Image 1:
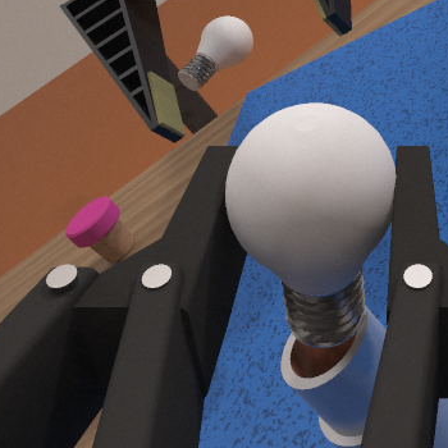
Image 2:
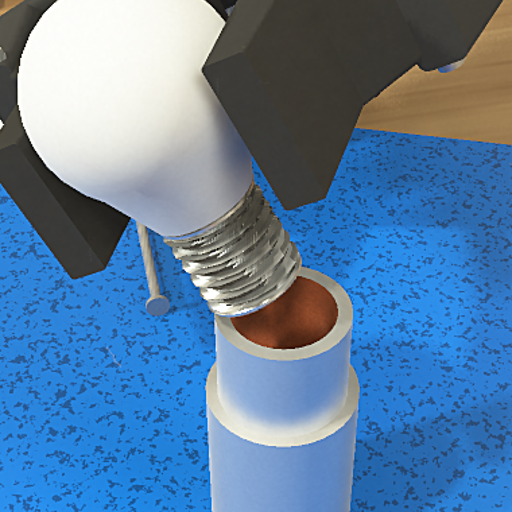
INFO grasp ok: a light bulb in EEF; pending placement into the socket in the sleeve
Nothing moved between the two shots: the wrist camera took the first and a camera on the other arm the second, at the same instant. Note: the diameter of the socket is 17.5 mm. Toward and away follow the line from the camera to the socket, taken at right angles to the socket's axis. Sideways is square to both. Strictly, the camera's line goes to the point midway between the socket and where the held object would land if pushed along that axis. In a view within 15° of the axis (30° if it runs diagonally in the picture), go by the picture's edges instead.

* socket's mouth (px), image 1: (324, 339)
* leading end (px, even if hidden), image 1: (326, 315)
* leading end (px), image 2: (256, 283)
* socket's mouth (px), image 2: (283, 310)
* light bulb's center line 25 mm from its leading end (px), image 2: (176, 157)
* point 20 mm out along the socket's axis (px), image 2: (285, 212)
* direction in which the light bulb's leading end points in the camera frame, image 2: [0.47, 0.74, 0.48]
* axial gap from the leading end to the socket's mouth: 5.7 mm
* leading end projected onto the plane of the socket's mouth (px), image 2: (256, 309)
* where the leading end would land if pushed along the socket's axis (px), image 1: (340, 330)
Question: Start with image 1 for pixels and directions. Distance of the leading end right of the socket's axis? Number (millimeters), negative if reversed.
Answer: 3.7
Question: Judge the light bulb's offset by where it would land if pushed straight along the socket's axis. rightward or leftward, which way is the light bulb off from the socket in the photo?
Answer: rightward
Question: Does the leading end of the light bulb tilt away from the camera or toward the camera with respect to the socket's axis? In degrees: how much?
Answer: 21° away
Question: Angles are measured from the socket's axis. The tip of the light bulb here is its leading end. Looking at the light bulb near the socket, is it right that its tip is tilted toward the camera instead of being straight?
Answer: No
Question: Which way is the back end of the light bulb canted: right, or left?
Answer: It's canted right.
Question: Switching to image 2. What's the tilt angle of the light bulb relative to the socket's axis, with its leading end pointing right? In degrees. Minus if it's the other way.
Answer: 28
